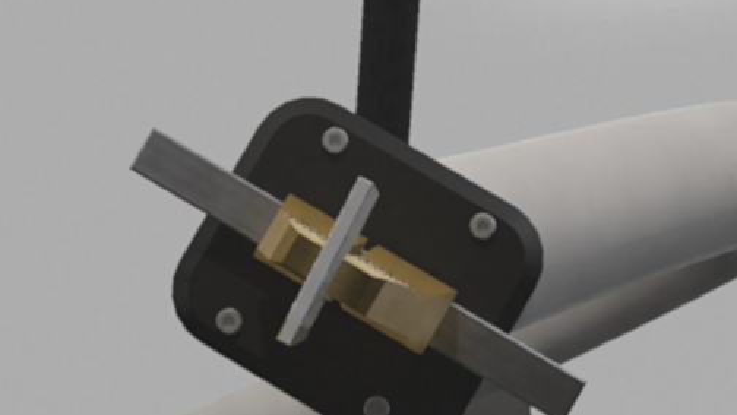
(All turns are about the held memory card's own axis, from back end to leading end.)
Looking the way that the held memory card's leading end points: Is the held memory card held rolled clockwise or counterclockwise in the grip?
Clockwise
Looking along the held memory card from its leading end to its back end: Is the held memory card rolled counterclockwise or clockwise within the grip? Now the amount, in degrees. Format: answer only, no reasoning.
Counterclockwise, 3.1°
